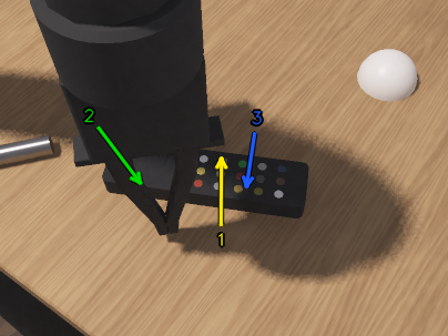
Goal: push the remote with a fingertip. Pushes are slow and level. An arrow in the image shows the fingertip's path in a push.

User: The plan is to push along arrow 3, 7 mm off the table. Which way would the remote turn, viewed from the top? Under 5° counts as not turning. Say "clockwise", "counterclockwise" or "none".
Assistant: clockwise
